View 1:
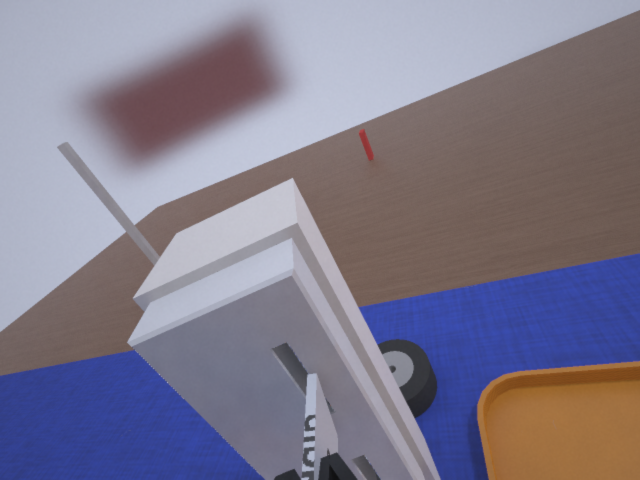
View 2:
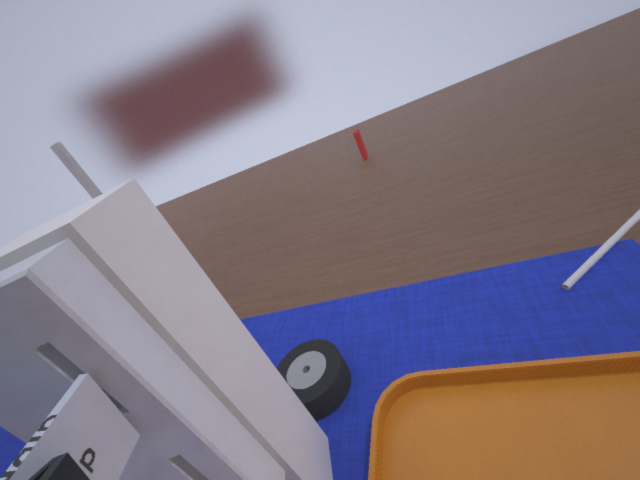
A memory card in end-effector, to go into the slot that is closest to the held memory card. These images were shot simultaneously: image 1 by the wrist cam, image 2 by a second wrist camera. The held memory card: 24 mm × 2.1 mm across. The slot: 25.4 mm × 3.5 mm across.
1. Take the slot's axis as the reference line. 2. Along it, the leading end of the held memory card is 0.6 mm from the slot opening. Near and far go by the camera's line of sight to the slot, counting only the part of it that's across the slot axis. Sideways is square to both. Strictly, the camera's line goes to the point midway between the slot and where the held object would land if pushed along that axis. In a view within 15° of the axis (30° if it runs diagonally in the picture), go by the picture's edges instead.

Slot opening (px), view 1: (305, 383)
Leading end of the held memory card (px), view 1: (323, 406)
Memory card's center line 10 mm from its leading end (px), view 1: (323, 450)
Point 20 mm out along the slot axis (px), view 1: (312, 478)
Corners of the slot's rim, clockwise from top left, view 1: (271, 350), (286, 343), (333, 412), (320, 417)
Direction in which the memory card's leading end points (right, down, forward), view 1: [0.01, -0.49, 0.87]
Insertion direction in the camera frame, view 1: [-0.10, -0.44, 0.89]
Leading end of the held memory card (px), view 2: (112, 406)
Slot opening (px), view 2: (84, 383)
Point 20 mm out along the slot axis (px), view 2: (24, 478)
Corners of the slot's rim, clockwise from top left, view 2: (34, 350), (48, 343), (128, 412), (116, 417)
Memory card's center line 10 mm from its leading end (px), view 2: (86, 450)
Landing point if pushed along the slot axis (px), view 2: (113, 404)
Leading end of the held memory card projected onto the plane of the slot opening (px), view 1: (323, 404)

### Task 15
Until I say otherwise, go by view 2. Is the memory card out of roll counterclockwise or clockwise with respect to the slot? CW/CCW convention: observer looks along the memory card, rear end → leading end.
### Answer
Clockwise

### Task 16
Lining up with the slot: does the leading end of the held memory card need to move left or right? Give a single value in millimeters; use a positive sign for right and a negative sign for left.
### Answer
-7.8

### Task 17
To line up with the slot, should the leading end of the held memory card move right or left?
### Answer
Left

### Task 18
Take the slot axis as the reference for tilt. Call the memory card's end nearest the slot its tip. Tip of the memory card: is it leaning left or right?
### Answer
Right.

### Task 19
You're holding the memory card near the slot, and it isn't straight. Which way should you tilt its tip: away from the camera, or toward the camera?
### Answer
away

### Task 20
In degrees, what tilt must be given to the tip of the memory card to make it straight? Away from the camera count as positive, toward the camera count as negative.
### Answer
+6.5°

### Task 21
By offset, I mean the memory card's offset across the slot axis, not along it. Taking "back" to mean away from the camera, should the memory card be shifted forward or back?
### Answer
forward

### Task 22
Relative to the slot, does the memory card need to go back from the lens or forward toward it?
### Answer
Forward toward the lens, 3.9 mm.

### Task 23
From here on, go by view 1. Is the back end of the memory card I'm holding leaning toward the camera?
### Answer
No.

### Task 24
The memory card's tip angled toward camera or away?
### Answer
toward
